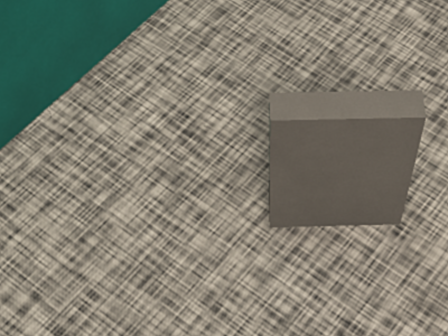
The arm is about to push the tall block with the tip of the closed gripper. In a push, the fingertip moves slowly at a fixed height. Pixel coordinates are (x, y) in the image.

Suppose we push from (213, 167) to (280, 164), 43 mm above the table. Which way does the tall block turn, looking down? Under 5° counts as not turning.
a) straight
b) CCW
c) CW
a
